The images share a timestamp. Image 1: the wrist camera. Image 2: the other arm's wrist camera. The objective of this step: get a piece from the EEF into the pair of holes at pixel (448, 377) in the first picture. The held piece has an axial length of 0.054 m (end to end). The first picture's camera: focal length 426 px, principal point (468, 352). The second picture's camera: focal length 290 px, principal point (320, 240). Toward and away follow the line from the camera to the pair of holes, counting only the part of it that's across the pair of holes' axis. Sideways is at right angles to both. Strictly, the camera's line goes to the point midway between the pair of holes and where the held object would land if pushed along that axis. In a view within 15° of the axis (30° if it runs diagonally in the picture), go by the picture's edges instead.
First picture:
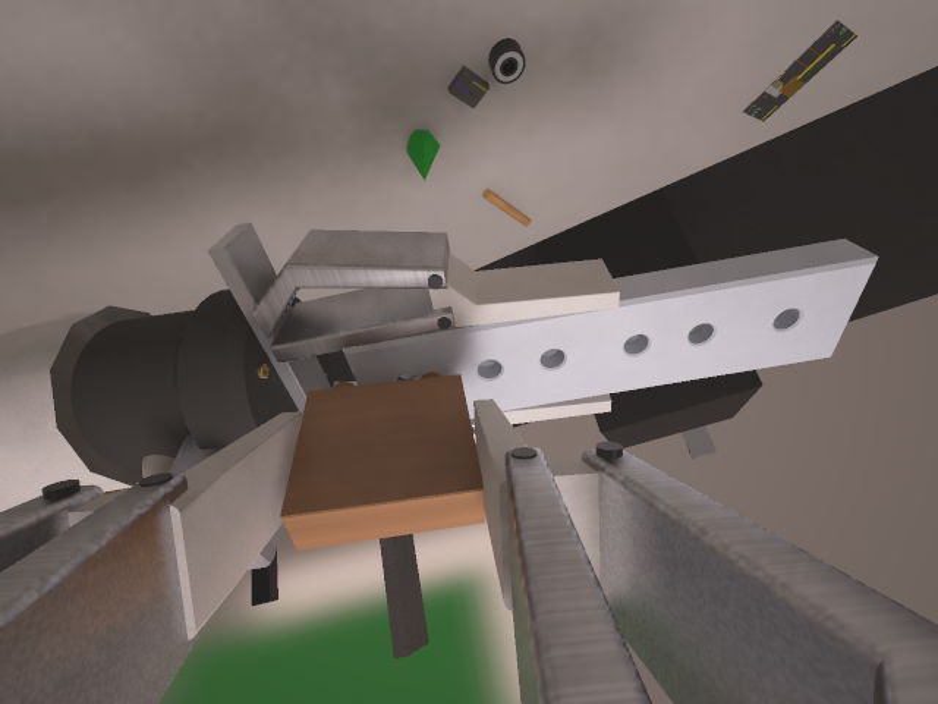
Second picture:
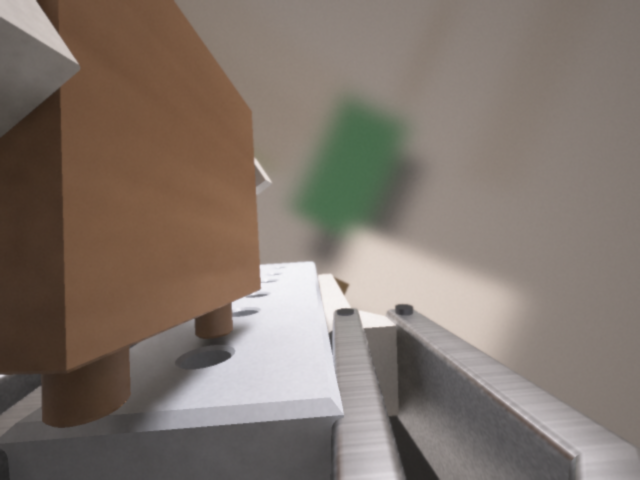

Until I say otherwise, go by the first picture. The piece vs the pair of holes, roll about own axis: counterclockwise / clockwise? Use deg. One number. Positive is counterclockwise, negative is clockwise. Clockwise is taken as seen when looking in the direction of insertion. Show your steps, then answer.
Across its leading end, its midline runs from (334, 389) to (441, 378)
Matched to the pair of holes, that would run from (336, 395) to (440, 372)
So it's rolled about 8° clockwise
Answer: -8
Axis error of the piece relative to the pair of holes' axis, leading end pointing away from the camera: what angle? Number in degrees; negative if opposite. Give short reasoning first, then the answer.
If it were straight, the piece would be seen about 42° from end-on
It's seen about 41° from end-on
Its back end leans 42 - 41 = 1° closer to the camera, so its leading end points farther from the camera
Answer: 1
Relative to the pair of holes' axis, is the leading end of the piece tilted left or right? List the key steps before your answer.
Leading end at (389, 383)
50 mm back along its center line: (389, 507)
If it were straight, that would be at (375, 510)
The difference has a component of 13.8 px right
At about 3.85 px/mm, that's 13.8 / 3.85 = 3.6 mm
Its back end leans asin(3.6 / 50) = 4° that way, so its leading end points left
Answer: Left
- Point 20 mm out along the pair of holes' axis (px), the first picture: (450, 417)
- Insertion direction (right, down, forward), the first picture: [-0.08, -0.61, 0.79]
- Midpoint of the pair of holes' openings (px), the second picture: (228, 328)
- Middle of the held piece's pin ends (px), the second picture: (171, 360)
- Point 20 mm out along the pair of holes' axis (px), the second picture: (222, 245)
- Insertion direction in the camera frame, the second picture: [0.06, 1.00, 0.03]
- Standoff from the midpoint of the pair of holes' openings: 2.1 mm
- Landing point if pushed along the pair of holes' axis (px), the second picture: (172, 372)
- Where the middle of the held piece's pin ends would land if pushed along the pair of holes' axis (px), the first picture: (389, 380)
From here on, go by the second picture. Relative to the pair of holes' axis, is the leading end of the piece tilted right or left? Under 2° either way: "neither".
neither
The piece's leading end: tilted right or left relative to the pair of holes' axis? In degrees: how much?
Left, 1°
